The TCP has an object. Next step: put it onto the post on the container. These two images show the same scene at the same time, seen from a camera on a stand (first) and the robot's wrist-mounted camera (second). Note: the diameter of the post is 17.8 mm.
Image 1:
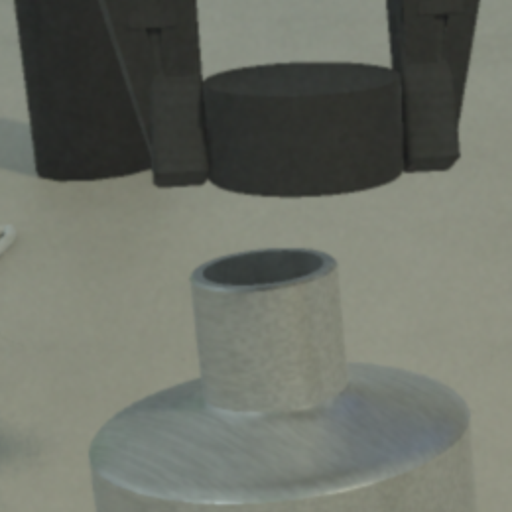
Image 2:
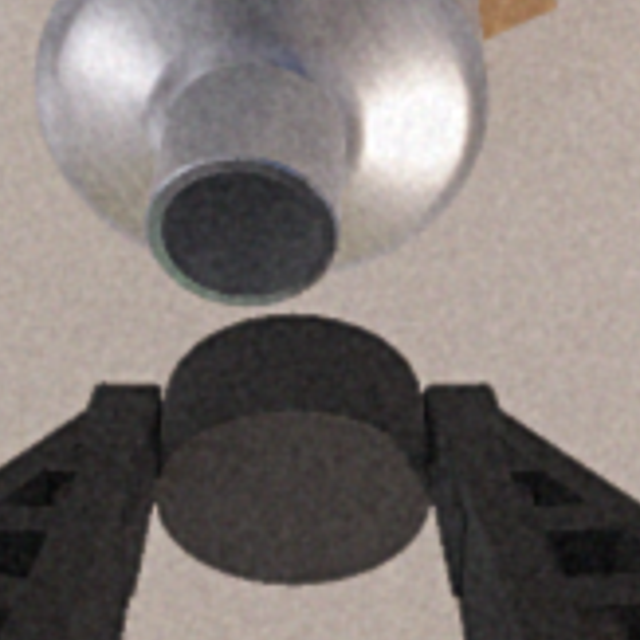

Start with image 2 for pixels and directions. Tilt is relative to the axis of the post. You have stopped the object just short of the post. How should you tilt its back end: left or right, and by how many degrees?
Left, 3.2°
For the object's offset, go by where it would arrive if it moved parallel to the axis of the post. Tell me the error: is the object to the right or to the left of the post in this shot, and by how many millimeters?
To the right, 6.1 millimeters
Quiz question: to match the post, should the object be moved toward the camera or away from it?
Toward it
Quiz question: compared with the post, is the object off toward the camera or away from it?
Away from it
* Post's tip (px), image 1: [263, 267]
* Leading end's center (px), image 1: [305, 175]
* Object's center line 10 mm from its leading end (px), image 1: [302, 89]
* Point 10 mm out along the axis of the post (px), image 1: [254, 186]
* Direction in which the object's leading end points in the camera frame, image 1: [0.03, 0.97, 0.25]
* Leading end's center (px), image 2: [293, 405]
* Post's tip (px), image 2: [241, 236]
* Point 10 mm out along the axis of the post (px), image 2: [231, 311]
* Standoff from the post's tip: 12.6 mm
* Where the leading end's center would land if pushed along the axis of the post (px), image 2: [300, 308]
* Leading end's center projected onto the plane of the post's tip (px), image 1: [316, 280]
